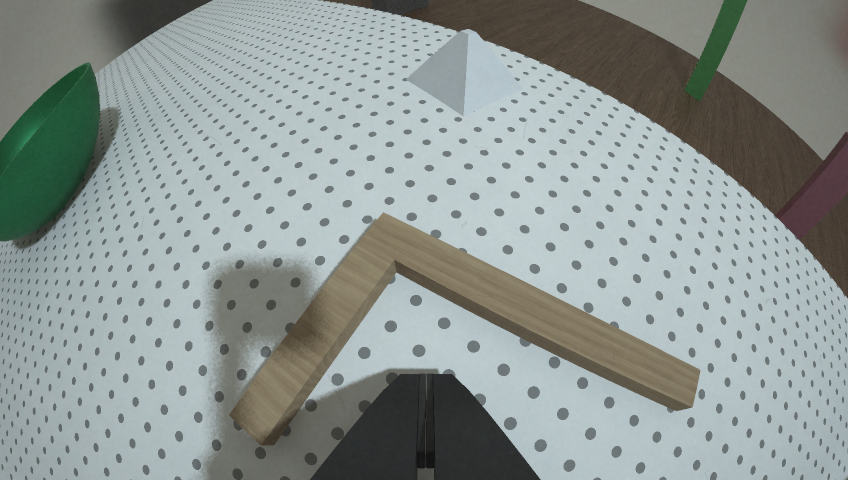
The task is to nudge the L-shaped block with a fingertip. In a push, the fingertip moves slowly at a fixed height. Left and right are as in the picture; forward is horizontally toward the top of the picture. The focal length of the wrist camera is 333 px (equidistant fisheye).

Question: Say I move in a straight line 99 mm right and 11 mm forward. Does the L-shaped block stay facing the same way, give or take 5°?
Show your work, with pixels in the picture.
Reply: The push goes from [426, 382] to [667, 328].
In the picture, it goes mostly right.
The center of mass is at [462, 330].
The push's line passes below the center of mass.
Pushing right, below the center of mass, turns it counterclockwise.
Answer: No.

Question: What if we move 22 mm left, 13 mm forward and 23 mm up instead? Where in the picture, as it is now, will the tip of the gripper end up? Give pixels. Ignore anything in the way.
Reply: [347, 323]

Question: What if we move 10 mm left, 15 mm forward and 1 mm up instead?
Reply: [397, 337]

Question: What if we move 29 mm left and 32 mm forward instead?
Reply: [346, 293]

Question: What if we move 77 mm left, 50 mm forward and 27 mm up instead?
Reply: [218, 214]
